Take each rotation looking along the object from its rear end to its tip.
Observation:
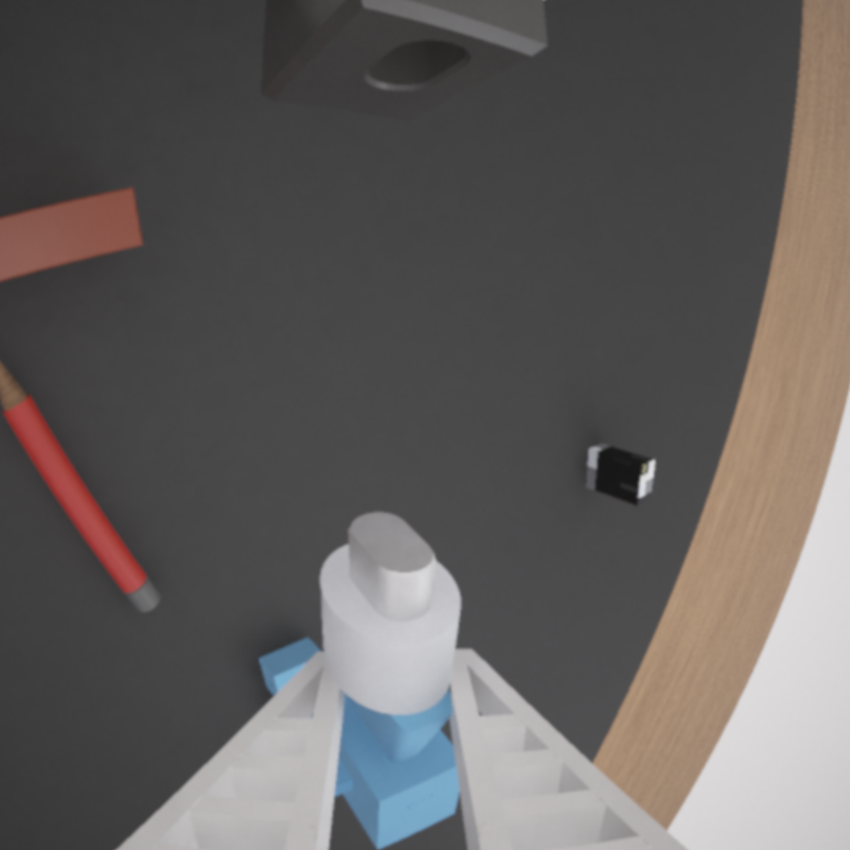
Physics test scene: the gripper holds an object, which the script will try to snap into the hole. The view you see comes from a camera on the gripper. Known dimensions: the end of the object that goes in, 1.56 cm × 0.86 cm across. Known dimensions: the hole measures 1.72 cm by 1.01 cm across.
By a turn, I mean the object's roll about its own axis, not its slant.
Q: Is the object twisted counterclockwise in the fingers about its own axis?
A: No
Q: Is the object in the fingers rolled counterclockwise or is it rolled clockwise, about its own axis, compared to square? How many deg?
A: 29 deg clockwise
